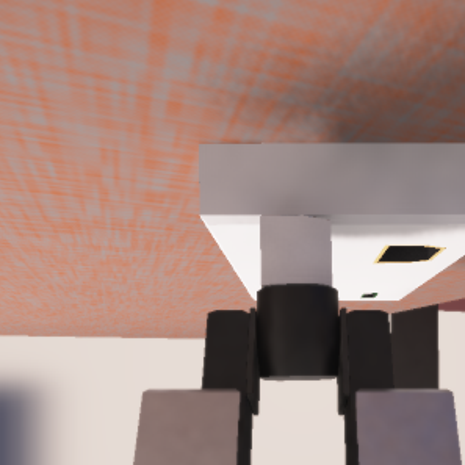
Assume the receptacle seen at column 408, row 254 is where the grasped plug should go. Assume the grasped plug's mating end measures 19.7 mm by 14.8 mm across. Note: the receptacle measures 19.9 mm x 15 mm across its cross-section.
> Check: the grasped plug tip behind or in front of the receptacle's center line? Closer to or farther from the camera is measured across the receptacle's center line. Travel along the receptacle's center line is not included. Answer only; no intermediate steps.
in front
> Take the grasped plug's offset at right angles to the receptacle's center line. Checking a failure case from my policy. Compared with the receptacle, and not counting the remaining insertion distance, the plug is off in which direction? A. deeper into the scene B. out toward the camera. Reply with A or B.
B
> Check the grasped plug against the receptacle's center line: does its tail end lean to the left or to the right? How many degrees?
1 degree right
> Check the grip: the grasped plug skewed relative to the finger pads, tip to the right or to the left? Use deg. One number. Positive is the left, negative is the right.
+1
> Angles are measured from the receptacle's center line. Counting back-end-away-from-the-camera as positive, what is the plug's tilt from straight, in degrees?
-3 degrees
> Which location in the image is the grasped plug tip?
(296,231)
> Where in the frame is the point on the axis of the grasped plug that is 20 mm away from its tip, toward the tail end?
(298,318)
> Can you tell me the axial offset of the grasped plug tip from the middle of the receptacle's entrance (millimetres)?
2
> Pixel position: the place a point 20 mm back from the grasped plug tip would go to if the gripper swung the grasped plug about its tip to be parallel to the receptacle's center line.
(296,319)
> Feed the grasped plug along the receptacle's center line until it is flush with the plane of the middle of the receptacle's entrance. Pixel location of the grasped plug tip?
(296,224)
